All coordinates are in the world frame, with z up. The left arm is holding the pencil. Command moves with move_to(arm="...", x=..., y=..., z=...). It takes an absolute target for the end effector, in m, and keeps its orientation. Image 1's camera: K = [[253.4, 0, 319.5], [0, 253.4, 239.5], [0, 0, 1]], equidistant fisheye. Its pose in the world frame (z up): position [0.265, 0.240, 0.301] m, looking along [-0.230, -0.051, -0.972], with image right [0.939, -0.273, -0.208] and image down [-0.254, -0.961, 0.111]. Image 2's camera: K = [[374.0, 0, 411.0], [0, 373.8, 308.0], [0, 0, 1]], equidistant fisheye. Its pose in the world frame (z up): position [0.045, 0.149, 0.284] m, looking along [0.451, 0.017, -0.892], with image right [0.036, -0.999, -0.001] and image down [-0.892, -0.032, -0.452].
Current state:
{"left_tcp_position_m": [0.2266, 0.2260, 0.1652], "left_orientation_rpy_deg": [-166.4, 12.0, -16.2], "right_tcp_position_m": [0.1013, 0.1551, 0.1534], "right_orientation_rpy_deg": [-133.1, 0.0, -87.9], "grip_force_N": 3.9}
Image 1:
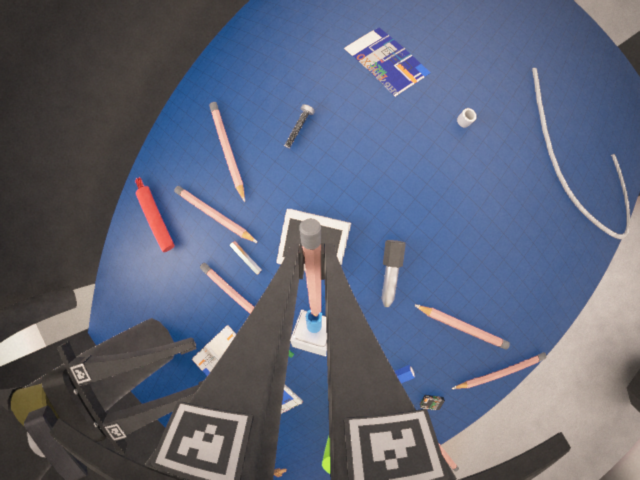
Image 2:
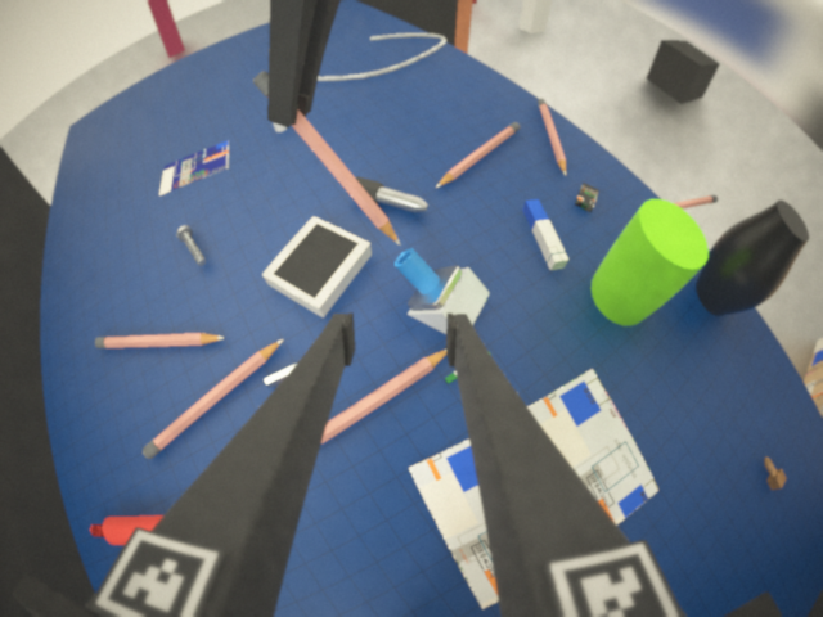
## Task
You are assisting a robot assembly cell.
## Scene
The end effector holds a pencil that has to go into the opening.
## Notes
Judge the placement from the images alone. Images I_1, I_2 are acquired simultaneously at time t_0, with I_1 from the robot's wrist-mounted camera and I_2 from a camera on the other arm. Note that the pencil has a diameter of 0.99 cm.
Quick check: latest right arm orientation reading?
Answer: [-133.1, 0.0, -87.9]
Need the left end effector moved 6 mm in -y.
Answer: move_to(arm="left", x=0.2266, y=0.2200, z=0.1652)
